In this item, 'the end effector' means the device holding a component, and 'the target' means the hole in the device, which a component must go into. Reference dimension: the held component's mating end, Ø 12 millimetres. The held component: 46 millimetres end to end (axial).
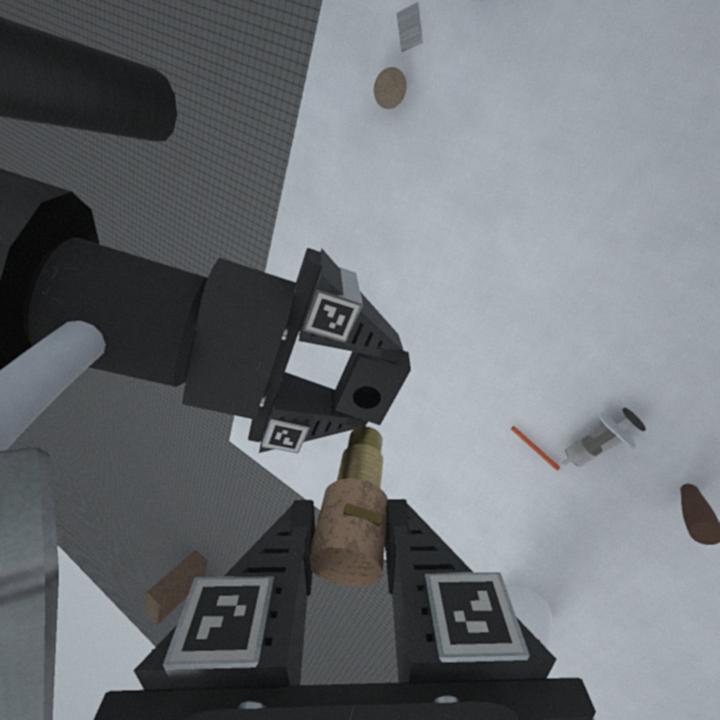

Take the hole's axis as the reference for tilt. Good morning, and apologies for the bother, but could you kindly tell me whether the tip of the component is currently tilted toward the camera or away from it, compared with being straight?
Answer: Toward
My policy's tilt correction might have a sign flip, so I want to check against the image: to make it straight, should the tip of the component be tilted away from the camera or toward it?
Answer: The tip should be tilted away from the camera.
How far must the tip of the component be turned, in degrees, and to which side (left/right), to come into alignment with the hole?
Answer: 5 degrees, left
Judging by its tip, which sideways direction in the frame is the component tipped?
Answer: Right
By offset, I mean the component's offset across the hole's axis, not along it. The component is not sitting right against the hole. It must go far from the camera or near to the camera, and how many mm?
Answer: Far from the camera, by 5.0 mm.
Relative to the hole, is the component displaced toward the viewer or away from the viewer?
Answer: Toward the viewer
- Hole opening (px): [366, 397]
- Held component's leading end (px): [366, 437]
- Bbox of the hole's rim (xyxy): [352, 386, 381, 408]
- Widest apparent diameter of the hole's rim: 28 px
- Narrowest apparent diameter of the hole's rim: 23 px
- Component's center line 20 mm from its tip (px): [358, 484]
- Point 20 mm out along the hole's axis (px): [365, 429]
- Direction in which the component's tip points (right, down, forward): [0.12, -0.58, 0.81]
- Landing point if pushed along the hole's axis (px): [368, 388]
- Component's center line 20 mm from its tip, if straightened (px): [364, 482]
